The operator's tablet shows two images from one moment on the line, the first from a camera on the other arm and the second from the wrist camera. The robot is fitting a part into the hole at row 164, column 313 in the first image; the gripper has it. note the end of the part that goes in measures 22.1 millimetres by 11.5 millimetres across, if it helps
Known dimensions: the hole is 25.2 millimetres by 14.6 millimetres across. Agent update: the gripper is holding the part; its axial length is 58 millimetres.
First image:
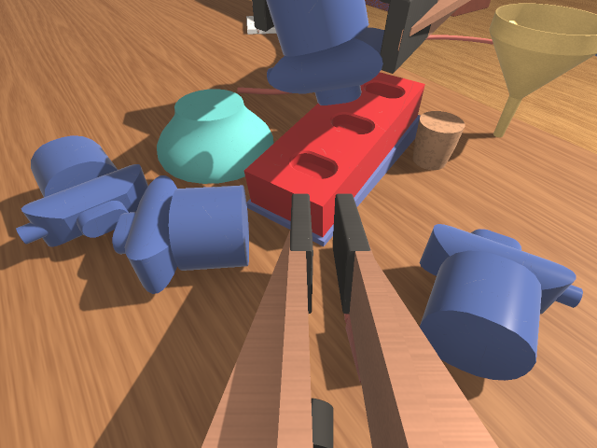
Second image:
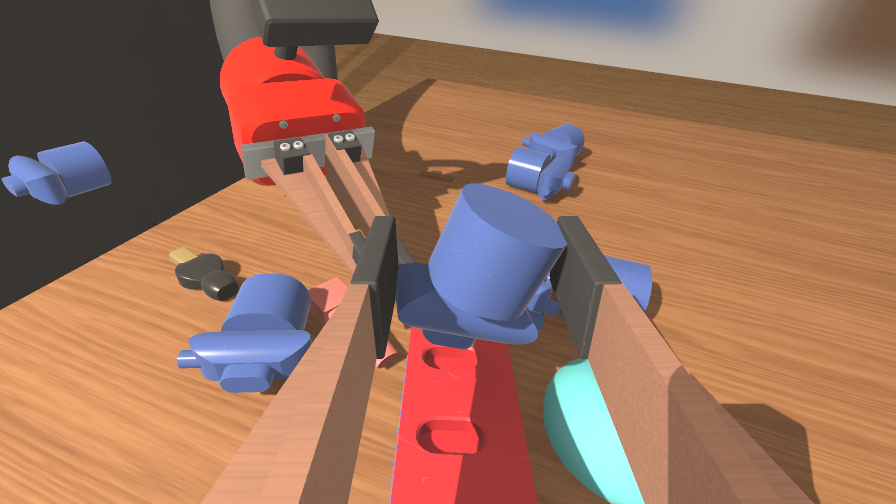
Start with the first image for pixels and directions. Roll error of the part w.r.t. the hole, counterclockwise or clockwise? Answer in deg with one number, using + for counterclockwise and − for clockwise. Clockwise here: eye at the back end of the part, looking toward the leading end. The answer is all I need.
11
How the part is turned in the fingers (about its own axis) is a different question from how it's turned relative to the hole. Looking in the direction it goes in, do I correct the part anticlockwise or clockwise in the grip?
clockwise
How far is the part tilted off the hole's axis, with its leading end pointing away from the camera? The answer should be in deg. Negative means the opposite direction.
-11
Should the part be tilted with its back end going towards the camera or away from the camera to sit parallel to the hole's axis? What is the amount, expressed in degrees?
Towards, 11°
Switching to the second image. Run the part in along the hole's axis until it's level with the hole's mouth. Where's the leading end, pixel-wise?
(443, 387)
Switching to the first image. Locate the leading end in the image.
(339, 99)
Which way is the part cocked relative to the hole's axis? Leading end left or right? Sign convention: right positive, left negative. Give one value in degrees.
15
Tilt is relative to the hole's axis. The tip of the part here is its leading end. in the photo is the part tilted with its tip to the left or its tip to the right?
right
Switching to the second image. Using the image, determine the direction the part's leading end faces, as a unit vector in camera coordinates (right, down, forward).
[-0.38, 0.79, 0.48]
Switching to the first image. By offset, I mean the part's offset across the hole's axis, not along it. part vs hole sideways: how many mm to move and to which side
13.0 mm, left
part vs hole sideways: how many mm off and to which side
13.0 mm, right
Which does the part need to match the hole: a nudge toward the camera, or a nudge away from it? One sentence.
It needs a nudge toward the camera.
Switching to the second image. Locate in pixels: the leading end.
(447, 336)
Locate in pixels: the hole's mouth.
(451, 356)
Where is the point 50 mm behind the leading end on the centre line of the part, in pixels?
(504, 233)
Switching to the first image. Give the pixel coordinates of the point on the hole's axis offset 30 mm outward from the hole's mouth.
(311, 113)
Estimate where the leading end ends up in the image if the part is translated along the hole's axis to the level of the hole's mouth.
(337, 146)
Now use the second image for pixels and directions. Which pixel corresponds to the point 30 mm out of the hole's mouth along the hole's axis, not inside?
(455, 304)
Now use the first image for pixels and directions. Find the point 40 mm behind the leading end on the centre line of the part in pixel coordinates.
(317, 6)
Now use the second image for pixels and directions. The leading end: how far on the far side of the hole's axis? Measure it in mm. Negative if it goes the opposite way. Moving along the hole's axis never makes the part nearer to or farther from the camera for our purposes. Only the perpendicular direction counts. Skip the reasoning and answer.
-19.3
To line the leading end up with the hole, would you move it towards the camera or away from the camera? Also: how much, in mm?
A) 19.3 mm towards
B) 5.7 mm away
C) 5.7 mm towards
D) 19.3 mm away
D
